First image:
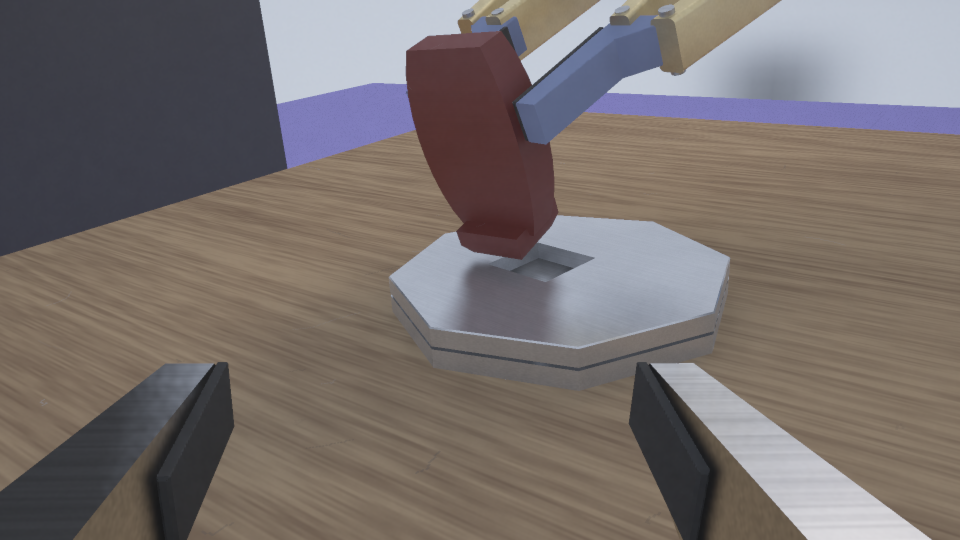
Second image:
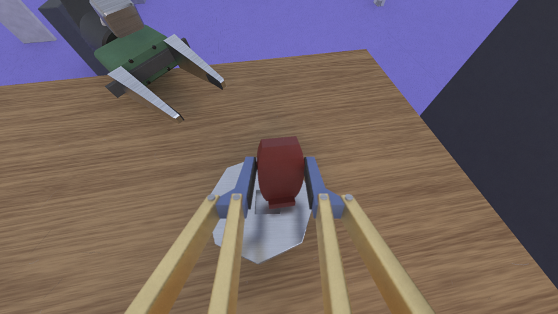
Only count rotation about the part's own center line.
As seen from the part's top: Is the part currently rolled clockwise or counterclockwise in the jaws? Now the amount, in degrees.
Counterclockwise, 9 degrees
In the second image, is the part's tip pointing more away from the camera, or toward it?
Away
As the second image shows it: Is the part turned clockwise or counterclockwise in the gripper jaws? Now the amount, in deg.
Counterclockwise, 9 degrees
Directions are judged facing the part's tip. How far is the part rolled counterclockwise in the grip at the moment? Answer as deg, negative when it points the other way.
-9
